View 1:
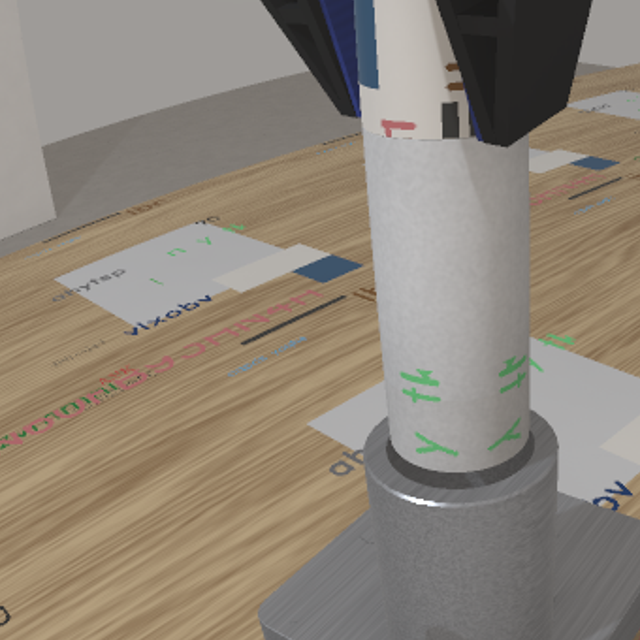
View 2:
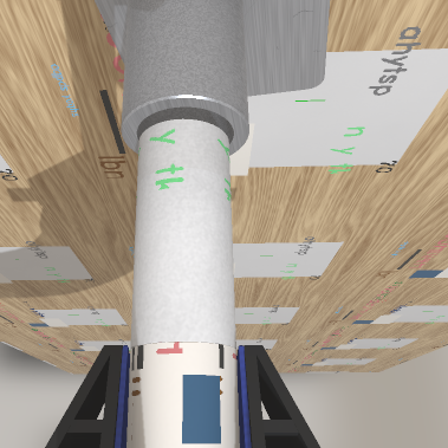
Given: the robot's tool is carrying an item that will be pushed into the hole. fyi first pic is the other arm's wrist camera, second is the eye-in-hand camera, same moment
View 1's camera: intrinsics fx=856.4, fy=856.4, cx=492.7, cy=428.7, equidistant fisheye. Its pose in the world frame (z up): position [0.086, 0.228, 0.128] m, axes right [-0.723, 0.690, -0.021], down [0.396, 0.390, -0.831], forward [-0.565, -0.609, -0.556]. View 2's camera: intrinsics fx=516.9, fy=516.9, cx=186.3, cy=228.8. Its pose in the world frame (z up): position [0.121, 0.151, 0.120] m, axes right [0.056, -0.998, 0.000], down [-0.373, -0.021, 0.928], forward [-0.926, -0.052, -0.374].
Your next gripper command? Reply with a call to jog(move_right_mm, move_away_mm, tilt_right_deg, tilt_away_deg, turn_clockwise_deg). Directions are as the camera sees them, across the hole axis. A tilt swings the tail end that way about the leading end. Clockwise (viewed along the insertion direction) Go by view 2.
jog(0.3, 0.3, 0, 0, 0)
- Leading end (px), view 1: (459, 433)
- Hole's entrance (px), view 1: (460, 443)
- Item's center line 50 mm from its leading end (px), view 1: (444, 101)
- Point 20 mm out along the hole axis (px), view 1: (454, 326)
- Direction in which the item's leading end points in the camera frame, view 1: [0.02, 0.83, 0.56]
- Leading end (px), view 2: (183, 143)
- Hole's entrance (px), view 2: (185, 135)
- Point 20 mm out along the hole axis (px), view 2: (185, 213)
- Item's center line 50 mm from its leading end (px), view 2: (183, 362)
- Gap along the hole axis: 0.0022 m
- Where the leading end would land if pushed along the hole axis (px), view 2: (184, 135)
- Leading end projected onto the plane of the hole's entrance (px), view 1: (460, 445)
